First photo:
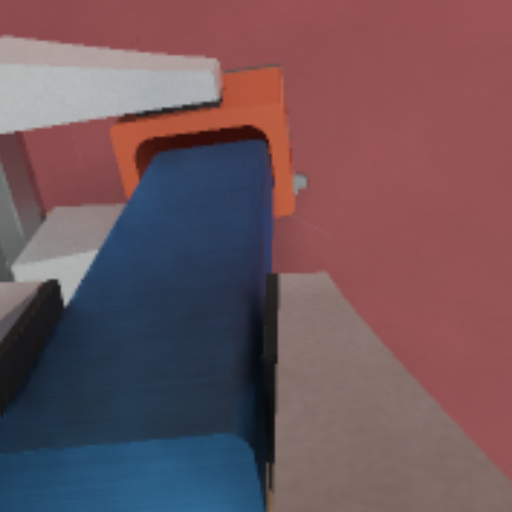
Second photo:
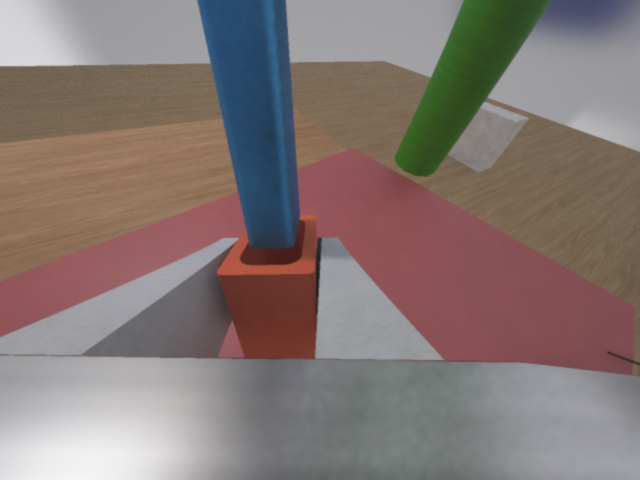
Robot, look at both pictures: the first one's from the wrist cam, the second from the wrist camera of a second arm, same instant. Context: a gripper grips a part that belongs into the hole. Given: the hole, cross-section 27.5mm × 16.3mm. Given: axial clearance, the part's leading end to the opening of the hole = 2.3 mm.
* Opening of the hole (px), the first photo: (205, 171)
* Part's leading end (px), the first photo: (213, 174)
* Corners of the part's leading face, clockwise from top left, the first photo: (150, 152), (267, 137), (275, 196), (163, 209)
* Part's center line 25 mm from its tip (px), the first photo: (199, 226)
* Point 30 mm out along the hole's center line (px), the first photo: (185, 233)
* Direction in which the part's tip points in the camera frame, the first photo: [0.02, -0.48, 0.88]
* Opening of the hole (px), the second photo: (277, 237)
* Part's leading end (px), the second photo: (278, 228)
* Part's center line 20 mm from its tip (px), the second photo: (269, 158)
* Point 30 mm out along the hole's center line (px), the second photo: (262, 125)
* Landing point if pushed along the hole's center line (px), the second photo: (279, 234)
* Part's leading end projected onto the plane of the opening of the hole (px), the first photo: (214, 171)
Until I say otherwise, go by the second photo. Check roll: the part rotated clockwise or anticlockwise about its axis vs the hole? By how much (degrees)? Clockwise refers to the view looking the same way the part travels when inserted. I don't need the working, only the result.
0°
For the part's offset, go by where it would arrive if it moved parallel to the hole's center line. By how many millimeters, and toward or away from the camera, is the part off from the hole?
2 mm away from the camera.
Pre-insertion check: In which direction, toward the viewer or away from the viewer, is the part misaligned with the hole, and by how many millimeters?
Away from the viewer, 2 mm
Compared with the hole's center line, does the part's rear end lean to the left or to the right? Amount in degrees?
0°
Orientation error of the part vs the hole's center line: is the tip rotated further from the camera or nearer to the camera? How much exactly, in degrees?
0°
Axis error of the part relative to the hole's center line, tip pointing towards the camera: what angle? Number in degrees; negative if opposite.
0
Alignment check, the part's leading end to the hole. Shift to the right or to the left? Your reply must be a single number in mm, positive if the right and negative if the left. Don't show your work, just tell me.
-1
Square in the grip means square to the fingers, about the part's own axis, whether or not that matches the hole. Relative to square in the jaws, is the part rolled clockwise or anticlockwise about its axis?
Anticlockwise
